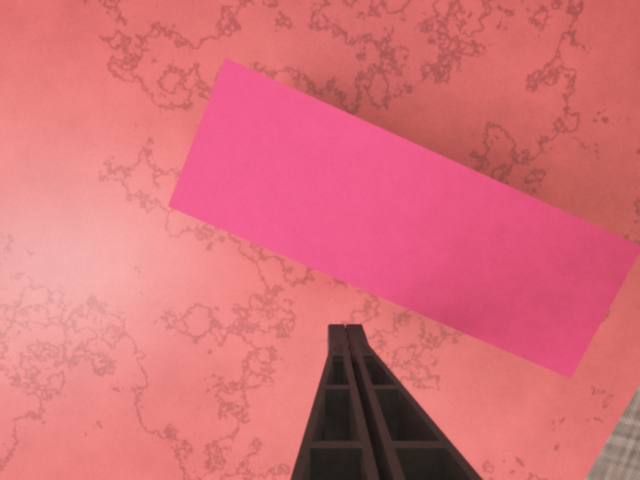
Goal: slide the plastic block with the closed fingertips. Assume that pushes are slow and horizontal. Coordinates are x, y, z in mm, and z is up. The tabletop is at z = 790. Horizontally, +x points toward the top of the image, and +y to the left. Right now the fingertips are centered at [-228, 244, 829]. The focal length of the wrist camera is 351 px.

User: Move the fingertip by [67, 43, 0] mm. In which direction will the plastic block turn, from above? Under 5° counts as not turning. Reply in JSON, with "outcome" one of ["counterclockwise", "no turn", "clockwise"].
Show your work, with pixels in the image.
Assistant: The push goes from [345, 343] to [229, 169].
In the image, it goes mostly up.
The center of mass is at [391, 222]. Projected to the push's height, it's at [399, 224].
The push's line passes left of the center of mass.
Pushing up, left of the center of mass, turns it clockwise.
Answer: {"outcome": "clockwise"}
